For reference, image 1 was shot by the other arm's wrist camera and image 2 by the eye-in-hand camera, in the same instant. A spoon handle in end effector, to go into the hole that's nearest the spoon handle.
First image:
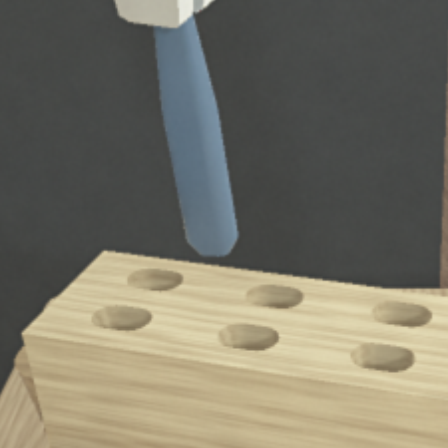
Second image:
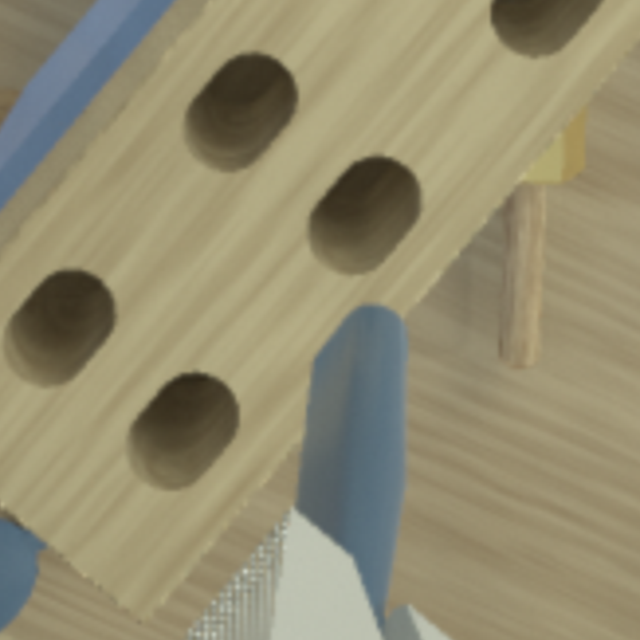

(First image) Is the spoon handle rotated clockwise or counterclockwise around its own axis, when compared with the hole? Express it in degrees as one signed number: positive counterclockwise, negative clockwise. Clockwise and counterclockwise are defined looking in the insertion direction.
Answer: 3
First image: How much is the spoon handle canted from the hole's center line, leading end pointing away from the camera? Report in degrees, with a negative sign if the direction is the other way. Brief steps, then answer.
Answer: Leading end at [214, 251]
50 mm back along its center line: [179, 55]
If it were straight, that would be at [193, 56]
The difference has a component of 2.9 px farther from the camera
At about 1.44 px/mm, that's 2.9 / 1.44 = 2.0 mm
Its rear end leans asin(2.0 / 50) = 2° that way, so its leading end points closer to the camera
So: -2
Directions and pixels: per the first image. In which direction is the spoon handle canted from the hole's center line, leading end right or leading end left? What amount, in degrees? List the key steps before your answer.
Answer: Leading end at [214, 251]
50 mm back along its center line: [179, 55]
If it were straight, that would be at [193, 56]
The difference has a component of 13.8 px left
At about 4.53 px/mm, that's 13.8 / 4.53 = 3.0 mm
Its rear end leans asin(3.0 / 50) = 3° that way, so its leading end points right
So: Right, 3°
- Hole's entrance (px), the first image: [248, 336]
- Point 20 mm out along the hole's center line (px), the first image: [242, 272]
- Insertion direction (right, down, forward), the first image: [0.01, 0.84, 0.55]
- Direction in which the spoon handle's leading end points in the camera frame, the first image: [0.08, 0.85, 0.52]
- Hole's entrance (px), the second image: [364, 215]
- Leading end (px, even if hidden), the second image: [360, 340]
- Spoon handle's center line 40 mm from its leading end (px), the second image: [348, 516]
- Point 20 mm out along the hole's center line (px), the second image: [369, 267]
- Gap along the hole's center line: 27.0 mm
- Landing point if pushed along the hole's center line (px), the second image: [354, 262]
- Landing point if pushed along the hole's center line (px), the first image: [224, 339]
